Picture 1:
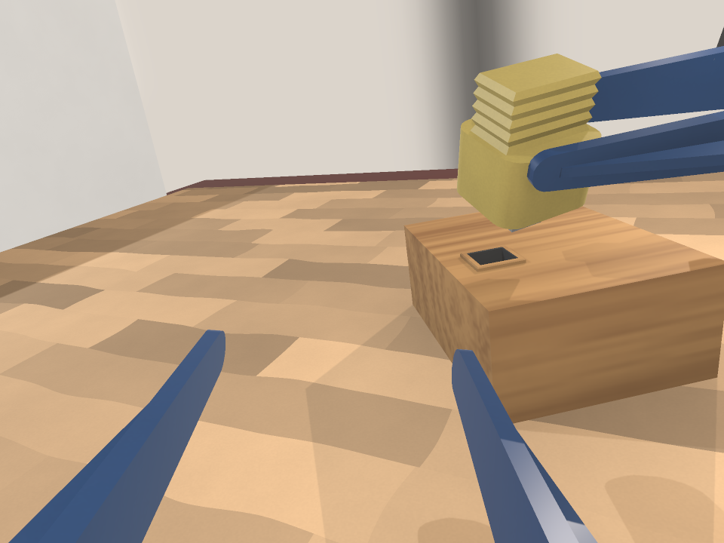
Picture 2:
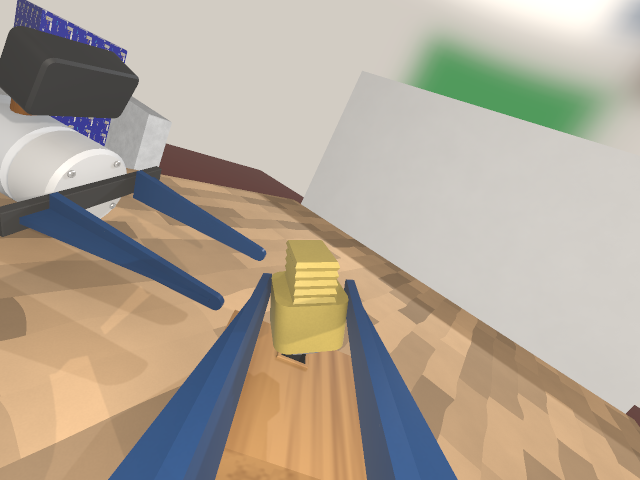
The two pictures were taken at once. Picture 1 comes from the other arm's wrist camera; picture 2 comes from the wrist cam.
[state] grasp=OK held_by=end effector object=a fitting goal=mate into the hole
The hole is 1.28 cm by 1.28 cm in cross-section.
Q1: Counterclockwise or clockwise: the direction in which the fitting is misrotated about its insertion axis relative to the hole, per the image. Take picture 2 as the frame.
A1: counterclockwise
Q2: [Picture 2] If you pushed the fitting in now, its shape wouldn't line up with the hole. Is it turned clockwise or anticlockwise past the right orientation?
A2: It's turned anticlockwise past it.
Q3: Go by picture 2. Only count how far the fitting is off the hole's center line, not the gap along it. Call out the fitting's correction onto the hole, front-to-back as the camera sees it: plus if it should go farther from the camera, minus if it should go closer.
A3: +8.9 mm
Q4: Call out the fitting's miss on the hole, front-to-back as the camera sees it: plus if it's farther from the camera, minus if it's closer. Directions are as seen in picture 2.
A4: -8.9 mm
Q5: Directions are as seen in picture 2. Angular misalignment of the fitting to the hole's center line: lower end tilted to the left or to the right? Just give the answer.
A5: Right
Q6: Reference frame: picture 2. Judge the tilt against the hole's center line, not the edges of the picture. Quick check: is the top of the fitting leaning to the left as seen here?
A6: Yes.
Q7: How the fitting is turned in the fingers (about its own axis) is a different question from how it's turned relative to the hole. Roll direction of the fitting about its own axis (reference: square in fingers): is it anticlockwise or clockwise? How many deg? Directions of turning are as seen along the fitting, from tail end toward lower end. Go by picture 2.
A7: 13 degrees anticlockwise
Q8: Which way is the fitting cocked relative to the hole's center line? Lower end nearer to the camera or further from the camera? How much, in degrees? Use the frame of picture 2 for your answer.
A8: 6 degrees further
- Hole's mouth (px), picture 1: (491, 255)
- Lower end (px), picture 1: (515, 218)
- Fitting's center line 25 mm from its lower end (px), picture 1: (525, 152)
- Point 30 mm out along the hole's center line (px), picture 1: (487, 169)
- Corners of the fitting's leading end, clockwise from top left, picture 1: (491, 214), (518, 205), (540, 222), (511, 232)
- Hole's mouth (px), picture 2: (294, 350)
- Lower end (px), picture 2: (303, 345)
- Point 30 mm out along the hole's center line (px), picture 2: (318, 305)
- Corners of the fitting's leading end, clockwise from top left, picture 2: (289, 339), (312, 337), (317, 352), (293, 355)
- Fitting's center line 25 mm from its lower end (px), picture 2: (306, 300)
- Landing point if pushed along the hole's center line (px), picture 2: (293, 363)
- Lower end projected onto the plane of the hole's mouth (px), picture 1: (516, 250)
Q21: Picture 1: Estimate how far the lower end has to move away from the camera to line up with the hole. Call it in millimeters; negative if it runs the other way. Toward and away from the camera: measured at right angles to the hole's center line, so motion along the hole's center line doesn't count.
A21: -4.1
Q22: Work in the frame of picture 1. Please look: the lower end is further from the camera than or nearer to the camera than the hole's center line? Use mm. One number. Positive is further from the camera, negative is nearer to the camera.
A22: 4.1
